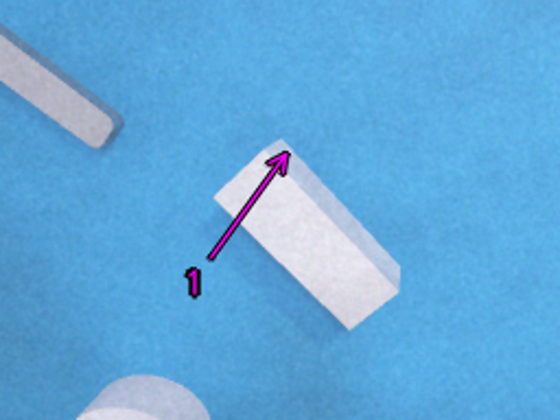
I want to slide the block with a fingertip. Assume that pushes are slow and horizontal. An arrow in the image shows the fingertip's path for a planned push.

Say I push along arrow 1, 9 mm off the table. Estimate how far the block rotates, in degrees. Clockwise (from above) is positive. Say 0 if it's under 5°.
42
